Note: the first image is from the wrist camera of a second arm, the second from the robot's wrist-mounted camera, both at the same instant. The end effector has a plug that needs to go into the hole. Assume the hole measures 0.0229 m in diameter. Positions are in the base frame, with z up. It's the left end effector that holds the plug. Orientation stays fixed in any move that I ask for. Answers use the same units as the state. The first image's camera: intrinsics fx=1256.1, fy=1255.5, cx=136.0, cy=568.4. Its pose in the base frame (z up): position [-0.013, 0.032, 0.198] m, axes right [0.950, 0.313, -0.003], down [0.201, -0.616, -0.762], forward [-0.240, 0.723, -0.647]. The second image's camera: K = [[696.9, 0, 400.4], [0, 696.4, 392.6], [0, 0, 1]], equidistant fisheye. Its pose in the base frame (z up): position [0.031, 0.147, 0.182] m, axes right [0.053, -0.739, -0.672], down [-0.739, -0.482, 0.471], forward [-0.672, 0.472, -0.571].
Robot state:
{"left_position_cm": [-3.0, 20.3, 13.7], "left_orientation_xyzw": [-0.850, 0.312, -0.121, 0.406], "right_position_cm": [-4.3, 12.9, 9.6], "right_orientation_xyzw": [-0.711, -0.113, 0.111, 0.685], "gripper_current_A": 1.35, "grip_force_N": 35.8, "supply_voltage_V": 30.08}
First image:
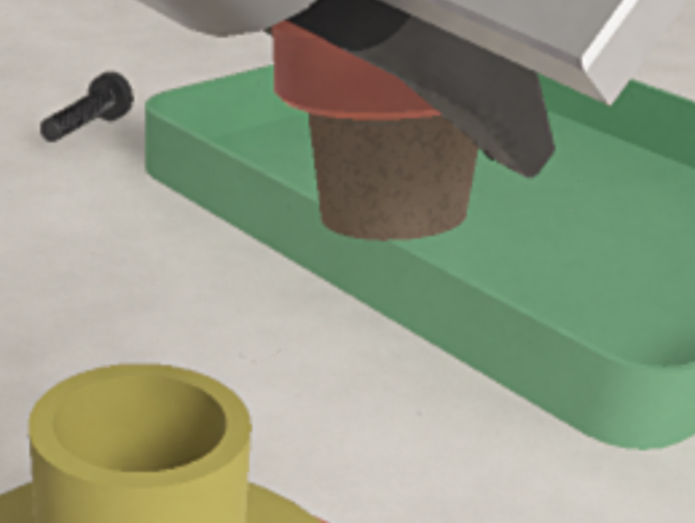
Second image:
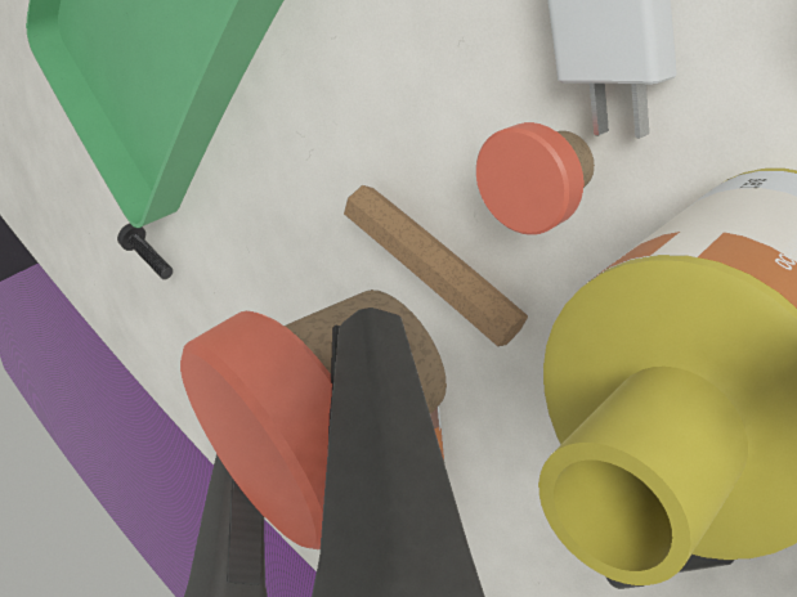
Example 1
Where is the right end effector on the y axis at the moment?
12.9 cm
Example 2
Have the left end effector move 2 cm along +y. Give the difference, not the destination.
[0.0, 2.0, 0.0]
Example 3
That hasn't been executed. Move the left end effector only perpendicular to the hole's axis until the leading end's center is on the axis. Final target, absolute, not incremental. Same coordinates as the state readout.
[-5.5, 17.0, 13.7]
